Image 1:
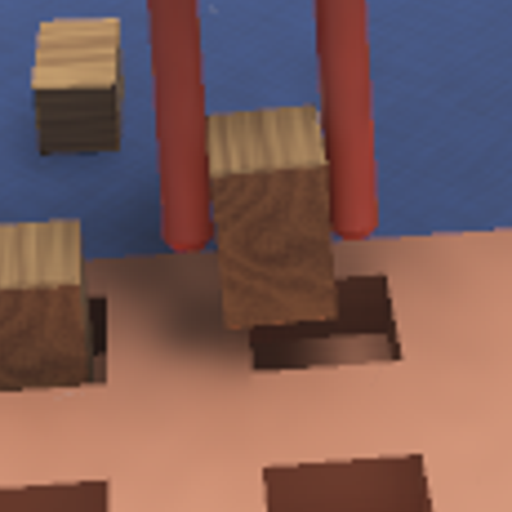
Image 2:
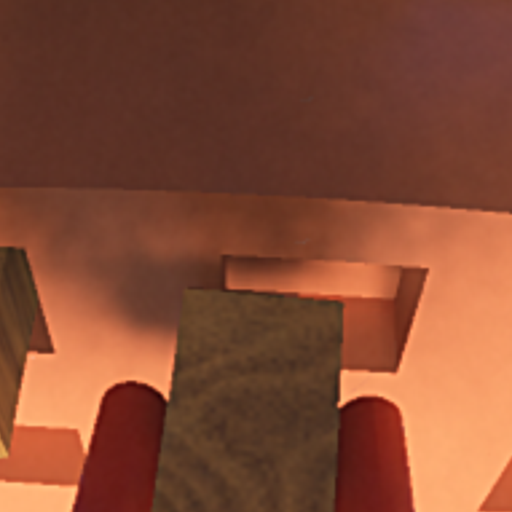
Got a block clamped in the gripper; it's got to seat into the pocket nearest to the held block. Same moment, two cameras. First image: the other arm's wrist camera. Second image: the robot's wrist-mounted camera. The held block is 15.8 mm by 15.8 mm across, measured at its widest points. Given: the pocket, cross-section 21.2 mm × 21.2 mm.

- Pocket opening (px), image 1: (321, 321)
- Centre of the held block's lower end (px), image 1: (277, 293)
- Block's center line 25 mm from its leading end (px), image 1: (265, 147)
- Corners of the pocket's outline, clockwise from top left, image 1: (243, 284), (386, 274), (403, 361), (252, 372)
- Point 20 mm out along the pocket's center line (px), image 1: (318, 206)
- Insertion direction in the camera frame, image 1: [0.01, 0.86, 0.52]
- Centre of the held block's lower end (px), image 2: (261, 333)
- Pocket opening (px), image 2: (317, 318)
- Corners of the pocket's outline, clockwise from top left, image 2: (220, 254), (429, 268), (397, 373), (221, 362)
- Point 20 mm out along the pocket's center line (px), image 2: (313, 486)
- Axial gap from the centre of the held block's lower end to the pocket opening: 3.9 mm
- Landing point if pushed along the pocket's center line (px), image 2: (263, 303)
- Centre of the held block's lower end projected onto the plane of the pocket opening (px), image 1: (278, 315)

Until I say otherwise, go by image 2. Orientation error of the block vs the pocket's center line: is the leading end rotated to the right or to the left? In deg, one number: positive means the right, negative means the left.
2

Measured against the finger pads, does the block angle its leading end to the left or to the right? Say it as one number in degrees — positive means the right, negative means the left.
2

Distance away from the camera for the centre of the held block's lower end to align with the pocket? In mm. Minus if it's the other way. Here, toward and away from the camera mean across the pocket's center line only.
2.6

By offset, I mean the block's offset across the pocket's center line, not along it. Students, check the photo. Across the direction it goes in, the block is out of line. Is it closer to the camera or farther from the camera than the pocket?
Closer

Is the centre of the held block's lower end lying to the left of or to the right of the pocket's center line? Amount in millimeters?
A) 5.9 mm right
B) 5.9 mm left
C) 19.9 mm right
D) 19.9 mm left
B

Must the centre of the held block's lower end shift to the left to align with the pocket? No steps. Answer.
No
